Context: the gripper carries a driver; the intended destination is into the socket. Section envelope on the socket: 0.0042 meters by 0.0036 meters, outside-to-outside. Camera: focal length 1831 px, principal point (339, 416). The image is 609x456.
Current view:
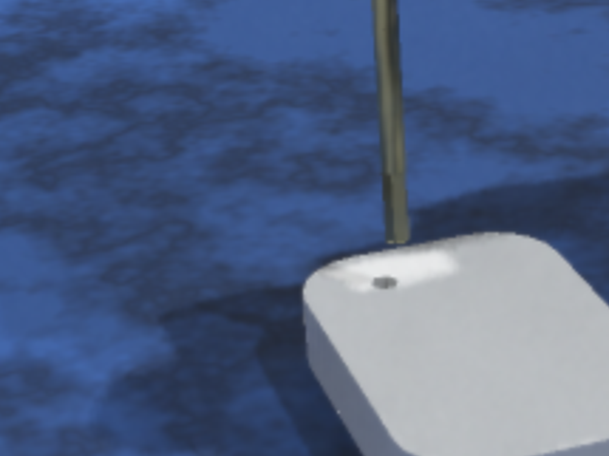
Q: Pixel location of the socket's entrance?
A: (384, 282)
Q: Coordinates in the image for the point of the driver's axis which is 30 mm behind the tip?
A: (385, 24)
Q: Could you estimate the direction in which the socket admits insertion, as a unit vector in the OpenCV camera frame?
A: [0.05, 0.84, 0.53]
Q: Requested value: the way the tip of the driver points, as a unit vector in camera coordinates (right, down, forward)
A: [0.06, 0.93, 0.36]
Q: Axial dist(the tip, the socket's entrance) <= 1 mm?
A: no
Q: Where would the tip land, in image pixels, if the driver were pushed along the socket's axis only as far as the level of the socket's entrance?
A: (399, 286)
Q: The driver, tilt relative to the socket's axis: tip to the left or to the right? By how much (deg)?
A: right, 0.7°
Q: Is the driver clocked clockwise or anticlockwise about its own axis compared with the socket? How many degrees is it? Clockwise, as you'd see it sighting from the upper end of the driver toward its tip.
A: Hard to tell from this view: probably between 35.0° clockwise and 17.0° anticlockwise. I'd look again from closer, or from another side.
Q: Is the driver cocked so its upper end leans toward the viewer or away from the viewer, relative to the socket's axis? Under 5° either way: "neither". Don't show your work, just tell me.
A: away
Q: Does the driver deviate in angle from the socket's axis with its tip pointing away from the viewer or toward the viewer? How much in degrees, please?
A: toward, 11.4°
